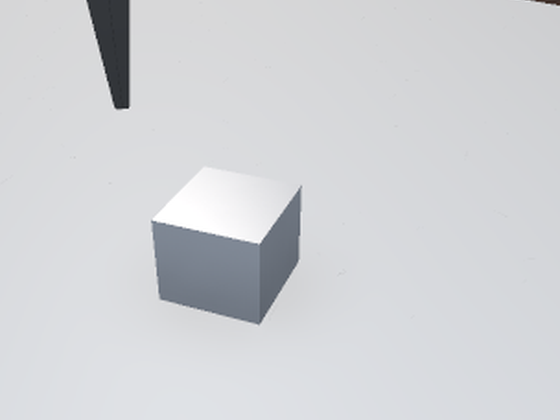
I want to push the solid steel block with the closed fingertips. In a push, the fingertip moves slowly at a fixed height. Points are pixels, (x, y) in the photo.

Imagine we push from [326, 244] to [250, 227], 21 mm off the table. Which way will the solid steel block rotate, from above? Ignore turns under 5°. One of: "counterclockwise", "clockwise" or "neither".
counterclockwise

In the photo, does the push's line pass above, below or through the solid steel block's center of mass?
Above it
